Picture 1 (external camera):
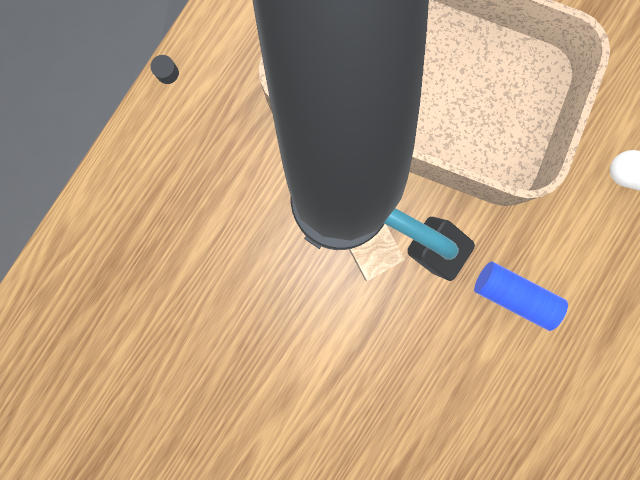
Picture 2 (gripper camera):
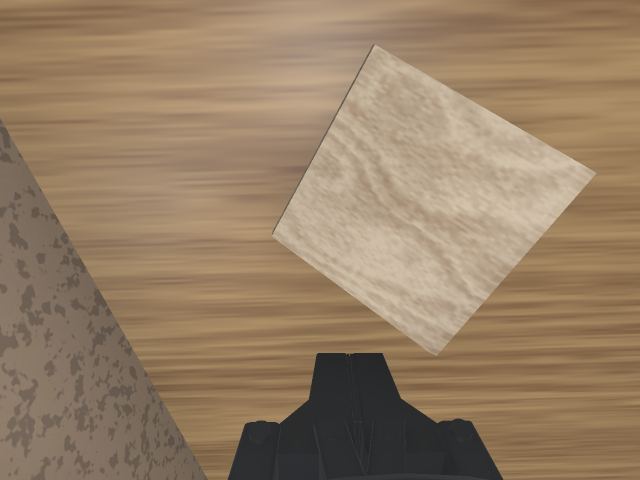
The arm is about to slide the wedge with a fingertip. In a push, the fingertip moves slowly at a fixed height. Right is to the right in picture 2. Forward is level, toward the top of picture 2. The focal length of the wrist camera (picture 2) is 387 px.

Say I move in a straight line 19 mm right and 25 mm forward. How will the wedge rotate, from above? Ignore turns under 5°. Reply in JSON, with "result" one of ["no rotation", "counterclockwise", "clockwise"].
{"result": "counterclockwise"}
